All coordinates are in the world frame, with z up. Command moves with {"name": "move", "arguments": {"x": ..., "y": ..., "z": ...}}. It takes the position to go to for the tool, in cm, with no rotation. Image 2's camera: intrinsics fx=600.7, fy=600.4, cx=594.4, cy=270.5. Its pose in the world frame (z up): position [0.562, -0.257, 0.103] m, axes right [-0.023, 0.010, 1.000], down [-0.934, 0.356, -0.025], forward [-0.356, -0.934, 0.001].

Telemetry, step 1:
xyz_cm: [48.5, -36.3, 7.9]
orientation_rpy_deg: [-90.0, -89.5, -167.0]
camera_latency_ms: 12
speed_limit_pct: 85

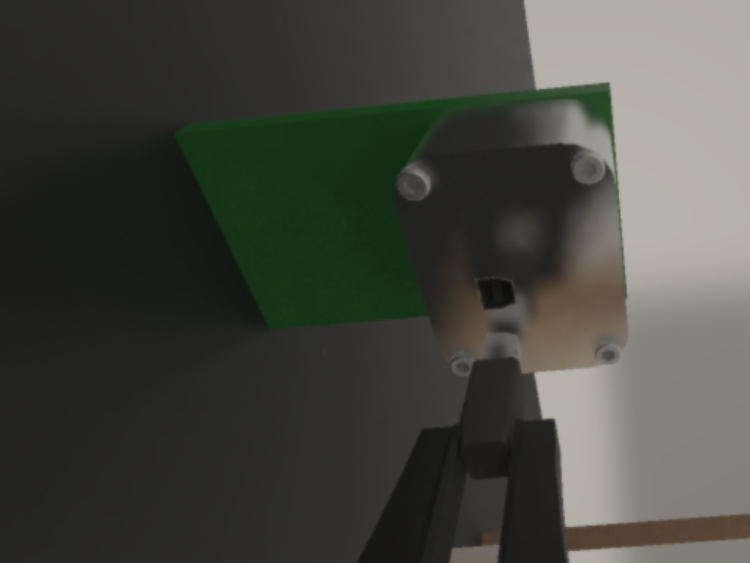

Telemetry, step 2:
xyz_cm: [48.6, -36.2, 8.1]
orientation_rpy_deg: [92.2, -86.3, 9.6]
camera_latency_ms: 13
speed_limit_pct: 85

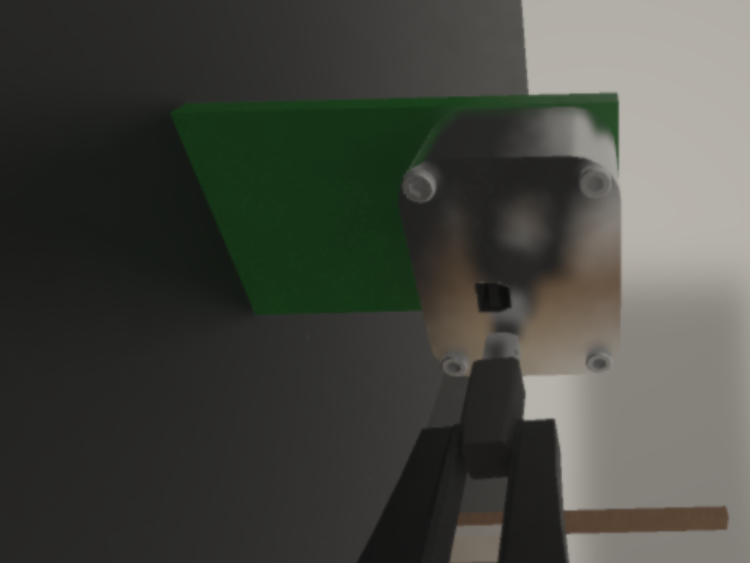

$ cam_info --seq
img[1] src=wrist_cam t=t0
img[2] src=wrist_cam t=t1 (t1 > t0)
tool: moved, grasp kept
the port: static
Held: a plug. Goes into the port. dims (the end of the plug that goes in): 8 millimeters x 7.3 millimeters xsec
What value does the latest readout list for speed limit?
85%

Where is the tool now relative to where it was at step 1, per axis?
[0.1, 0.1, 0.2]
